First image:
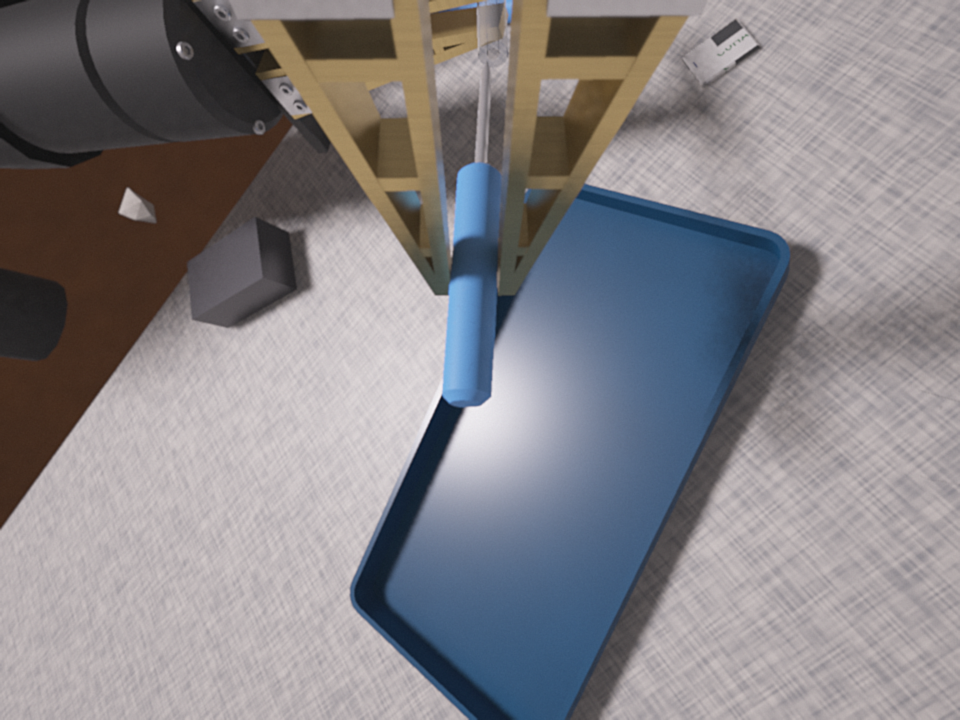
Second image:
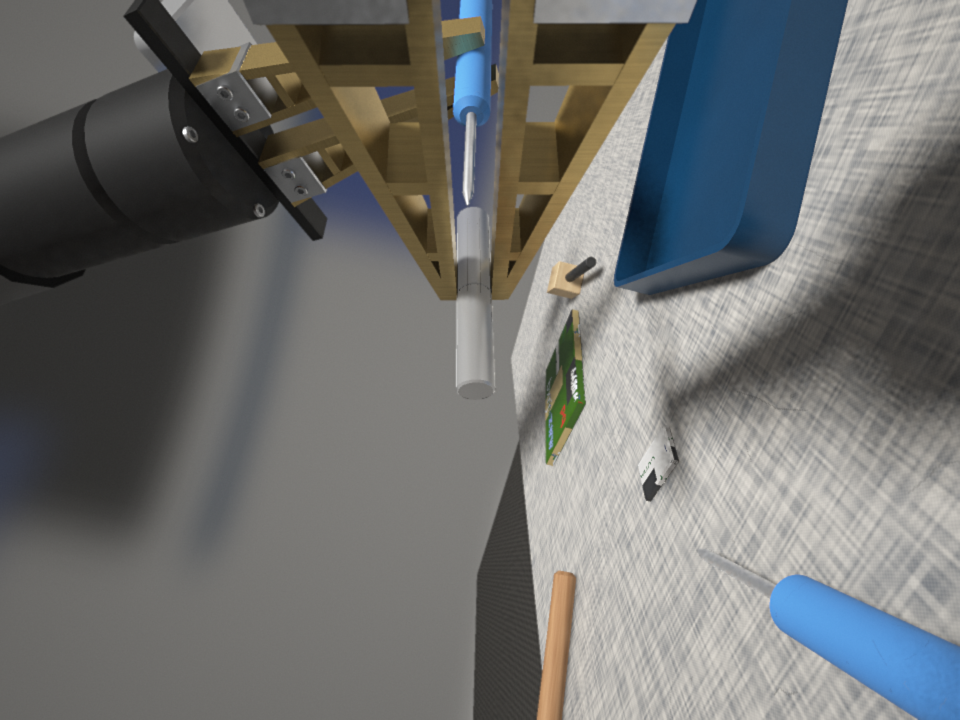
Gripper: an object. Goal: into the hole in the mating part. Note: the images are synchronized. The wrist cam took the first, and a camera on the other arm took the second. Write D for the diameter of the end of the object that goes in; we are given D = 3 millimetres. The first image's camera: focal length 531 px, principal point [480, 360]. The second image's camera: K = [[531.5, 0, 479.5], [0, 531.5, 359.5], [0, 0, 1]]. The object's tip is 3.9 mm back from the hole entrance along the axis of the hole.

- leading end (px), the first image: [486, 61]
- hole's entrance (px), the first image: [493, 54]
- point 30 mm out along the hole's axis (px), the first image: [496, 138]
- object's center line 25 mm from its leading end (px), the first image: [482, 136]
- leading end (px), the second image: [467, 205]
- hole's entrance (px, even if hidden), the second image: [473, 219]
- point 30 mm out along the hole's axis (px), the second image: [472, 149]
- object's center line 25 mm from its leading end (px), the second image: [470, 140]
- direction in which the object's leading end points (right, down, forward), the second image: [-0.02, 0.88, -0.47]
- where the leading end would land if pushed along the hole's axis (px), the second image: [467, 214]
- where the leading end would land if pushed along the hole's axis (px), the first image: [486, 51]
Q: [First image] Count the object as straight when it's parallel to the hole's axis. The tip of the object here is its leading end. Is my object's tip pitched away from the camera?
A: No.
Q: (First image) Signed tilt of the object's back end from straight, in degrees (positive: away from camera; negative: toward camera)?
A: +4°
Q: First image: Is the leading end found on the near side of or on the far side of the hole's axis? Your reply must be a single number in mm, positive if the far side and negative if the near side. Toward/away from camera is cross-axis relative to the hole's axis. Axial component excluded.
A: -0.9
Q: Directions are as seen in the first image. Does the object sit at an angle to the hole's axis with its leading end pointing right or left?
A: right
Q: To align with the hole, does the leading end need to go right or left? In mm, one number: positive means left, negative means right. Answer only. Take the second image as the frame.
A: -1.4
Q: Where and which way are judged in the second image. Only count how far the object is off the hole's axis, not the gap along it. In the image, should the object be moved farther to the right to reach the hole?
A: Yes
